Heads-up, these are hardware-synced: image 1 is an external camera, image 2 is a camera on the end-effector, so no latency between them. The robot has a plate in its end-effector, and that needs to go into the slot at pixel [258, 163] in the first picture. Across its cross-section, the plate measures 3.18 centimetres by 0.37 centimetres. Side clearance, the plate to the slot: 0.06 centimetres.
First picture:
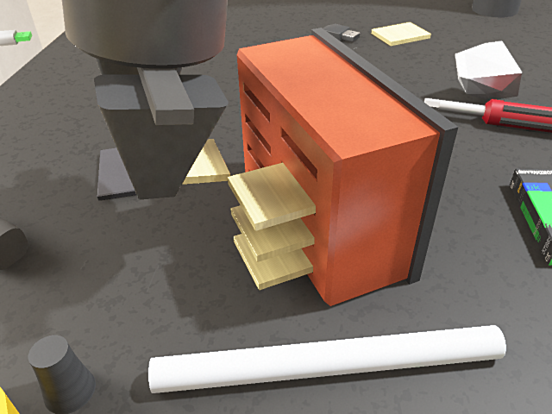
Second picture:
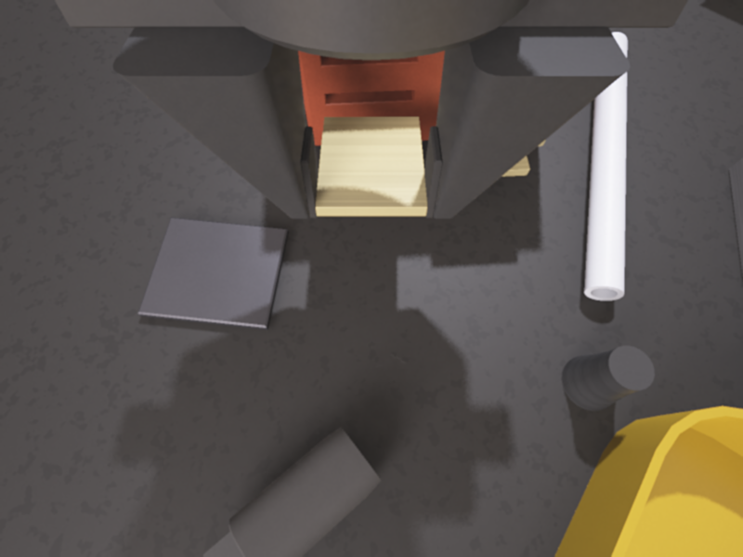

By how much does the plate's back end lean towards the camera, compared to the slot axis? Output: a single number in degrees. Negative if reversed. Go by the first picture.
3
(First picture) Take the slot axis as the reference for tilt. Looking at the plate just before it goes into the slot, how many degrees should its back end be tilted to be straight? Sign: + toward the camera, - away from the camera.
-3°
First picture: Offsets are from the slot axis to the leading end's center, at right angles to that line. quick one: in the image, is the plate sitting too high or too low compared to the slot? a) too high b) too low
a
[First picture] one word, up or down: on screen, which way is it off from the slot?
up
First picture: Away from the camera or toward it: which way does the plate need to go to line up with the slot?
away
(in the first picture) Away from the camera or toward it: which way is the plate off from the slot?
toward
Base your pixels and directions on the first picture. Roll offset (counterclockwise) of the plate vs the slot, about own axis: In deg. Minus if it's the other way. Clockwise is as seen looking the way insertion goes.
0
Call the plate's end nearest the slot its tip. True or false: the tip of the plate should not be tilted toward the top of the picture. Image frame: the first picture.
False
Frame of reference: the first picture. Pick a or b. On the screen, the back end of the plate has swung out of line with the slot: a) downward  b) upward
b
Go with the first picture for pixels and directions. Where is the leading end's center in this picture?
[221, 158]
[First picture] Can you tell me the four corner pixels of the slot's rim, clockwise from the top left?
[247, 142], [271, 177], [271, 185], [247, 150]
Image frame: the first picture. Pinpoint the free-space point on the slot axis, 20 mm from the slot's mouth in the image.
[220, 173]
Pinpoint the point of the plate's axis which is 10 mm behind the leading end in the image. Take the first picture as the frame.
[200, 160]
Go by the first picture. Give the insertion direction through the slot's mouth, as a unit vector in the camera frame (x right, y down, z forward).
[0.92, -0.27, 0.29]
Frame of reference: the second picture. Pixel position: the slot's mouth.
[369, 97]
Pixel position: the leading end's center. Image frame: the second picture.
[371, 121]
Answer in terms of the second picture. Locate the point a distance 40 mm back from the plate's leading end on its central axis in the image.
[371, 208]
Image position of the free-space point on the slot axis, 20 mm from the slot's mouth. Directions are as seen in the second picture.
[373, 139]
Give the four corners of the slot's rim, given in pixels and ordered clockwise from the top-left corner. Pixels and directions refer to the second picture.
[325, 94], [414, 90], [412, 100], [326, 104]
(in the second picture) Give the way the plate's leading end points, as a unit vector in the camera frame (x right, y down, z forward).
[0.00, -0.84, 0.55]
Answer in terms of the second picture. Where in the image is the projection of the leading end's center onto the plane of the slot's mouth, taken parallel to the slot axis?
[368, 80]
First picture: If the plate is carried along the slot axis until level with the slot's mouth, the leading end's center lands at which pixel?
[257, 149]
